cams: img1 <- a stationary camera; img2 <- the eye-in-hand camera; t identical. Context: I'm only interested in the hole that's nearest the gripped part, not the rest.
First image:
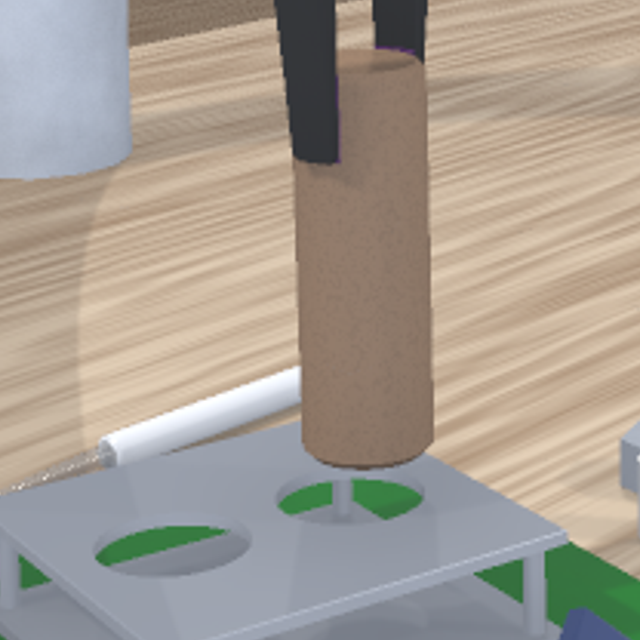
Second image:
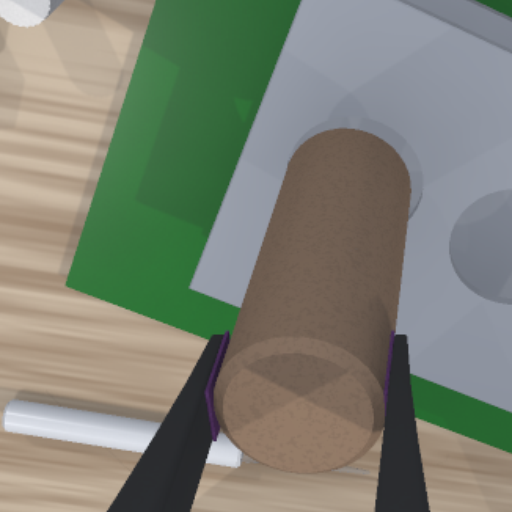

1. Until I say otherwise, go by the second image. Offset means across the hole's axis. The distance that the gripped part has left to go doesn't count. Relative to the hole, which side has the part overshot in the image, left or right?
Left
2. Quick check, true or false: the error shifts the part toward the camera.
True
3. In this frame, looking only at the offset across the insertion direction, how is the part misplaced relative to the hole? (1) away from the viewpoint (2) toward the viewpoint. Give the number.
2
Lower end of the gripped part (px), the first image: [368, 448]
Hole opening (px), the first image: [350, 494]
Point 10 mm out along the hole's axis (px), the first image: [349, 453]
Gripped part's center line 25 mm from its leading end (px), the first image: [365, 344]
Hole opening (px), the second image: [355, 180]
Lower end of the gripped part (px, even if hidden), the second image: [349, 183]
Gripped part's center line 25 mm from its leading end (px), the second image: [338, 233]
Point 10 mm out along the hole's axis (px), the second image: [351, 198]
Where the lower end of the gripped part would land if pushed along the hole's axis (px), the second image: [354, 161]
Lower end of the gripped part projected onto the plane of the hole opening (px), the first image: [369, 499]
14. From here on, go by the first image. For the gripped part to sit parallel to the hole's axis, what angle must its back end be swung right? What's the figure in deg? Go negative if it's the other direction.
0
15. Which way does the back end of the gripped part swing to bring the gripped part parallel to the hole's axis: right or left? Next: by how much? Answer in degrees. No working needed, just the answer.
0°
